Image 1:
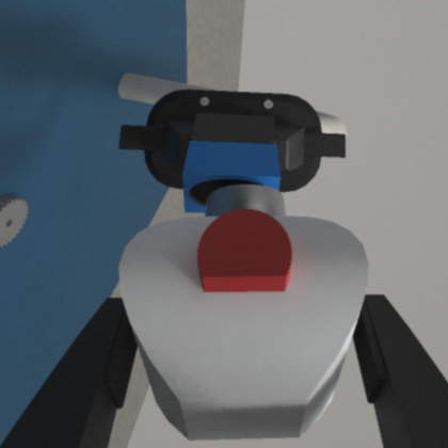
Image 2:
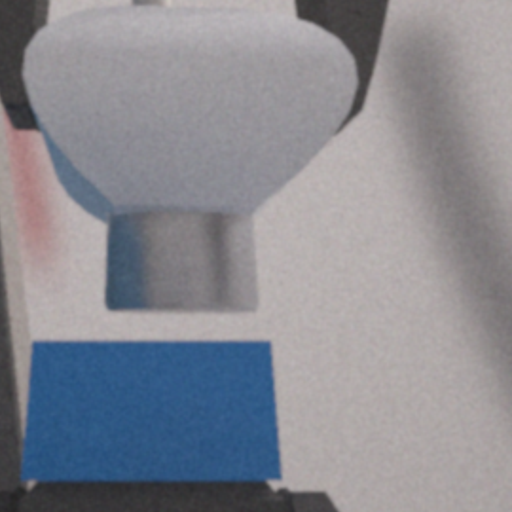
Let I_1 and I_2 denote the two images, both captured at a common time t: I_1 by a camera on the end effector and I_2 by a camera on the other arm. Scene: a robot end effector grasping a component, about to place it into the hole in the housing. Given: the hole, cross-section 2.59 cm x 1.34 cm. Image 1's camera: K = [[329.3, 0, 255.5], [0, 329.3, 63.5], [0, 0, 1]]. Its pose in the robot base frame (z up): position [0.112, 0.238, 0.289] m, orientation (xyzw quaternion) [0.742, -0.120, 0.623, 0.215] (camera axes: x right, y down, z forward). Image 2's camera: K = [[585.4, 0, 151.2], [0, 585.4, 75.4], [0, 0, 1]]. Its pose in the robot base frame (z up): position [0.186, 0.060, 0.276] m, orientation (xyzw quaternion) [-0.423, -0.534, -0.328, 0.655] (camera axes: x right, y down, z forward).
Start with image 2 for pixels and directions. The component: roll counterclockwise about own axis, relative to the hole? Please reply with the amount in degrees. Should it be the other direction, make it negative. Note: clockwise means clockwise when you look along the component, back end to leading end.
3

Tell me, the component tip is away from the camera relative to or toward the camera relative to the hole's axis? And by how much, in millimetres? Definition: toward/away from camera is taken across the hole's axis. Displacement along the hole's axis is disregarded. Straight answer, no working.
Away, 4.6 mm

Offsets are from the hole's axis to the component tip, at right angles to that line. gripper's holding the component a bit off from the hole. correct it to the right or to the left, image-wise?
to the left

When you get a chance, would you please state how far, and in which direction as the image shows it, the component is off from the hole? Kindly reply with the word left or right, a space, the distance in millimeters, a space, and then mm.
right 4.5 mm

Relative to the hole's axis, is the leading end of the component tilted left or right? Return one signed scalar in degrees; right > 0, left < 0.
0
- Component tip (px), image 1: (246, 196)
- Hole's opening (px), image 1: (231, 195)
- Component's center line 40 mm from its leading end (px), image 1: (244, 363)
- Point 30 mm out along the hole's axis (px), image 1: (225, 297)
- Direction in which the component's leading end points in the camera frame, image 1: [-0.02, -0.47, 0.88]
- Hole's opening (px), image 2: (151, 341)
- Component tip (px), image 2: (182, 311)
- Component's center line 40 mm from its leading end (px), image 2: (177, 72)
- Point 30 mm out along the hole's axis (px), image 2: (151, 138)
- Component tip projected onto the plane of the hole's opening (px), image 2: (183, 341)
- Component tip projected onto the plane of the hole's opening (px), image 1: (246, 186)

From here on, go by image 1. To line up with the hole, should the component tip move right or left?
Left

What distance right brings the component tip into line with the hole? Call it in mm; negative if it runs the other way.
-4.7
